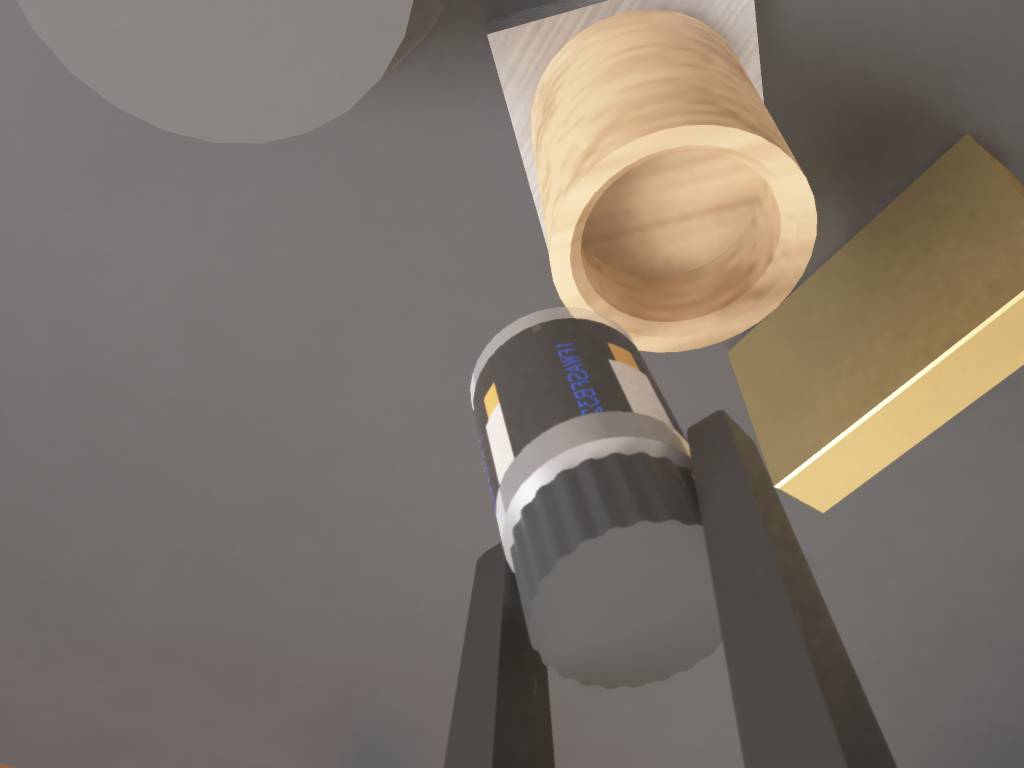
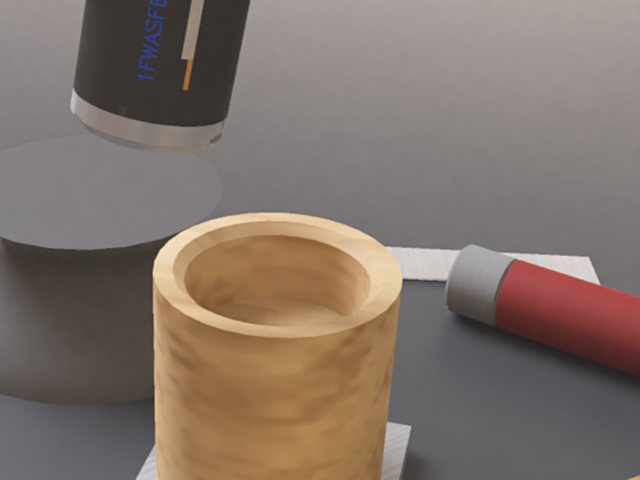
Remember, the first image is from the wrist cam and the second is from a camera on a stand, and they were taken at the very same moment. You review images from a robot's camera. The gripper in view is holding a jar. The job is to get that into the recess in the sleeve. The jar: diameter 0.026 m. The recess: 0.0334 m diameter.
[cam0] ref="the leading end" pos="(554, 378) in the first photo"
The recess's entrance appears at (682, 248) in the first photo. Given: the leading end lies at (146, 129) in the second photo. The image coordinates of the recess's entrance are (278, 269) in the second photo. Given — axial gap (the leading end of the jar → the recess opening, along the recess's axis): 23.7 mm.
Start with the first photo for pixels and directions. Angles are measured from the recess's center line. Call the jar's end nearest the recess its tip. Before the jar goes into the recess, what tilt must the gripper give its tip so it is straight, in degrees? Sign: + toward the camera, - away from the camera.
+8°
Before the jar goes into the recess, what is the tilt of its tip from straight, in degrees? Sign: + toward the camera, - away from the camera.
-8°
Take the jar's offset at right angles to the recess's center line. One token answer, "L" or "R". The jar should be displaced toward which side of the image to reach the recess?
R
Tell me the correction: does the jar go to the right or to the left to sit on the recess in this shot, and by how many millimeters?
To the right, 24 millimeters
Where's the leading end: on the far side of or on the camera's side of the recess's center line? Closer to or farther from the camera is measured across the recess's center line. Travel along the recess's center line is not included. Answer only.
far side
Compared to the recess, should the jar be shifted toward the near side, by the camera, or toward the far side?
Toward the near side, 1 mm.
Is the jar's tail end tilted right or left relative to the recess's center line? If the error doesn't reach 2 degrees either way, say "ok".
right
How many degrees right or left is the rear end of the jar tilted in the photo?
8° right.
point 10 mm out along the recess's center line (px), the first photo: (694, 283)
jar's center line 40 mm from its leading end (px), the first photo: (620, 556)
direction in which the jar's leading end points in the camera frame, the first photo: [-0.15, -0.52, 0.84]
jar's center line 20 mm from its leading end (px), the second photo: (166, 15)
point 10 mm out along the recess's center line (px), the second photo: (280, 219)
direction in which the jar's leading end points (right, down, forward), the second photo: [-0.22, 0.90, 0.37]
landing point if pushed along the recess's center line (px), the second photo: (148, 251)
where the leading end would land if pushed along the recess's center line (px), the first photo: (542, 287)
